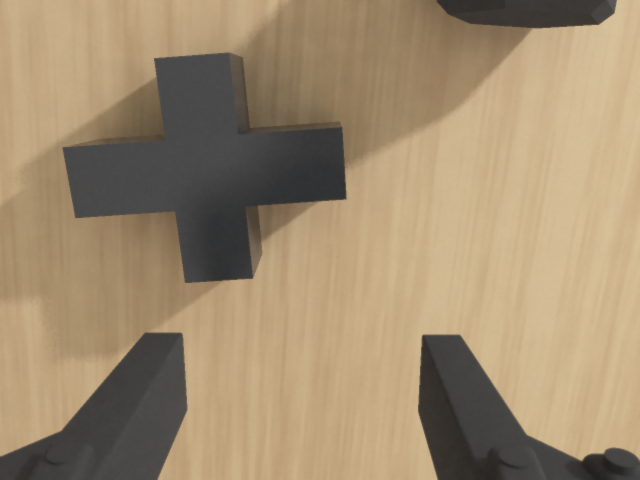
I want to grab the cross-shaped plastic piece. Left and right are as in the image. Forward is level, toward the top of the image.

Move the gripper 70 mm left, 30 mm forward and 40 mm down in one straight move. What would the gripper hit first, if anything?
The cross-shaped plastic piece

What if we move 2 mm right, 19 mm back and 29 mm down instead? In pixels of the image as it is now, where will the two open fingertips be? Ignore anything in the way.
[221, 383] and [409, 384]

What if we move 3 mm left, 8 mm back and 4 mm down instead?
[178, 393] and [403, 395]

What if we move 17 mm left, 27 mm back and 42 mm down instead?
[167, 386] and [340, 388]

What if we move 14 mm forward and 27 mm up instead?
[145, 375] and [447, 378]

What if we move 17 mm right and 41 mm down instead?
[273, 307] and [454, 308]
